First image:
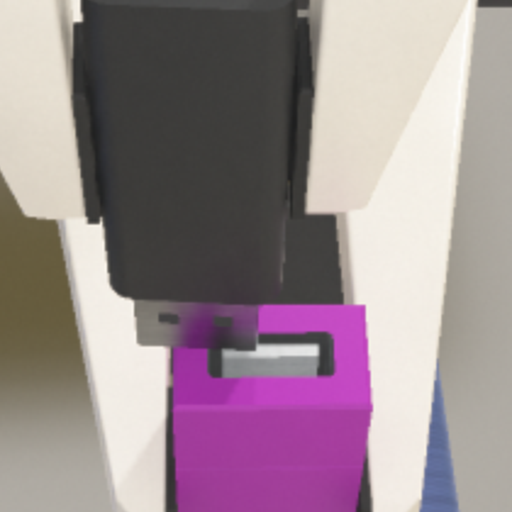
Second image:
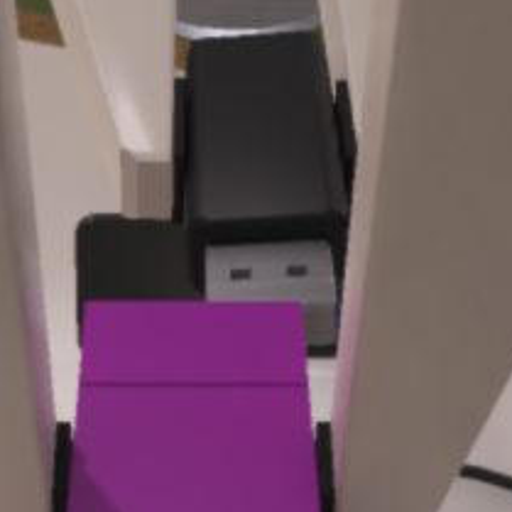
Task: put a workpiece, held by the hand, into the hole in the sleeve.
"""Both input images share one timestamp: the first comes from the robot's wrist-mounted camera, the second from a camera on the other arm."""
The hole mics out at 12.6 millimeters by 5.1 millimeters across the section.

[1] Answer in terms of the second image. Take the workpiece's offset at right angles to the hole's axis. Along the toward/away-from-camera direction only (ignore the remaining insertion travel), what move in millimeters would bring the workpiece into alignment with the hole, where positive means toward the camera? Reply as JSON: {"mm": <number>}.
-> {"mm": -2.5}

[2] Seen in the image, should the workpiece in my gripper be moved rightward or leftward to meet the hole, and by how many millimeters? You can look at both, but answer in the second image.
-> Leftward, 7.3 mm

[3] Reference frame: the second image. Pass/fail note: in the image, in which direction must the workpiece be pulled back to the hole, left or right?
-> Left
